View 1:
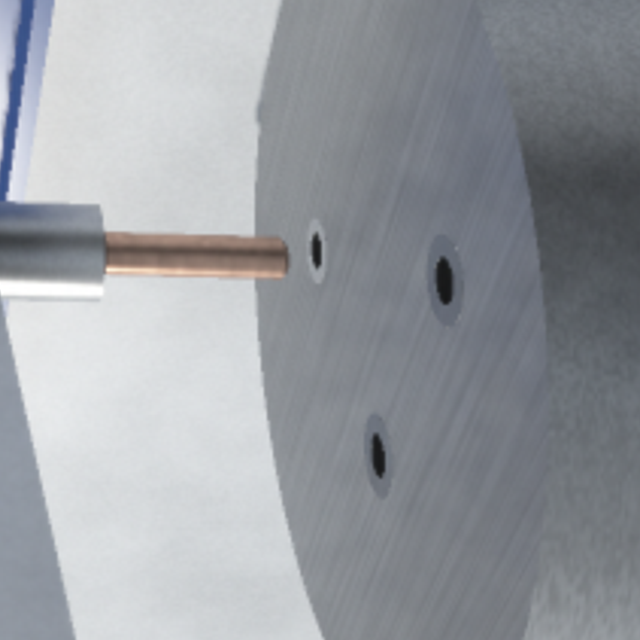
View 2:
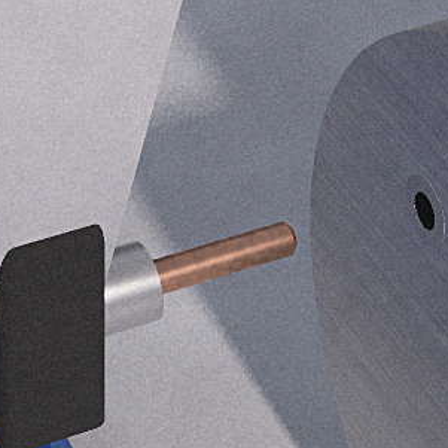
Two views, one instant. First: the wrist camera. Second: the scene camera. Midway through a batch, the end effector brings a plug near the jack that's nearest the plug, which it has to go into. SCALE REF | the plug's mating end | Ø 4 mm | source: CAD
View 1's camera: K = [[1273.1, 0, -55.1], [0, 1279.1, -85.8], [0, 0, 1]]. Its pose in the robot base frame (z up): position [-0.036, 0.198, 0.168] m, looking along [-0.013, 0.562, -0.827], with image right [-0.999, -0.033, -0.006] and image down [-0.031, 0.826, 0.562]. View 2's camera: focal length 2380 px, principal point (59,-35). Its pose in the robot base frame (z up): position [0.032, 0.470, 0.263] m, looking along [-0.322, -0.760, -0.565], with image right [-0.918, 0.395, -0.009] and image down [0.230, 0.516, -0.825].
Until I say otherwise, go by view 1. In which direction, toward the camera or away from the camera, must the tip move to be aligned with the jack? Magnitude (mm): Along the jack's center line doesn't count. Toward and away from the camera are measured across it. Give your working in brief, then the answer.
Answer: View 1: tip at (285,258), jack at (444,280)
View 2: tip at (290,237), jack at (424,210)
Let g be the gap along the axis, d the offset away from view 1's camera, and s the offset downward in view 1
s ≈ -1.7 mm
In view 1 it looks 14.2 mm out along the axis: 0.93 g + 0.37 d = 14.2
In view 2 it looks -1.5 mm across the axis (down is positive): 1.0 d - 0.07 s = -1.5
Solving: g = 15.9 mm, d = -1.6 mm
So: away, 1.6 mm

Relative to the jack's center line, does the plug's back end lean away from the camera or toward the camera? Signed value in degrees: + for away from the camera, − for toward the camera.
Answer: 0

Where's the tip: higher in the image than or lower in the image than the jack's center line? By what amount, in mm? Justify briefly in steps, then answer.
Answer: Tip at (285,258), jack at (444,280)
Gap along the axis ≈ 15.9 mm
Pushed straight in, it lands at (450,262)
Its miss has a component of 18.3 px up in the image
Scale that way ≈ 10.81 px/mm
Offset = 18.3 / 10.81 = 1.7 mm
So: higher, 1.7 mm
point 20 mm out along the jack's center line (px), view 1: (239,275)
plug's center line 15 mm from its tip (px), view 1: (129,253)
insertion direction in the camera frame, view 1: [1.00, 0.03, 0.01]
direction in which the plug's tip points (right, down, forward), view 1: [1.00, 0.03, 0.01]
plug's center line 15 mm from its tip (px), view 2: (170,273)
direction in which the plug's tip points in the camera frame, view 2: [0.92, -0.23, 0.32]
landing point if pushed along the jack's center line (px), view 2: (414,199)

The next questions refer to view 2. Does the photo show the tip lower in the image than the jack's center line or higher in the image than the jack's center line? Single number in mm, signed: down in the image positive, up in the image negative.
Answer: -1.5

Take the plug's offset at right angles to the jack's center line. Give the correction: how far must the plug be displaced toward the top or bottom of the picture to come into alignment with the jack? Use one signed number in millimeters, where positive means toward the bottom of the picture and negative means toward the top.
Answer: +1.5 mm

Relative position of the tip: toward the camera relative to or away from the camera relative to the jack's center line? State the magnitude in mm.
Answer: away, 1.8 mm

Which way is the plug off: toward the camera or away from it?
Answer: Away from the camera, 1.8 mm.
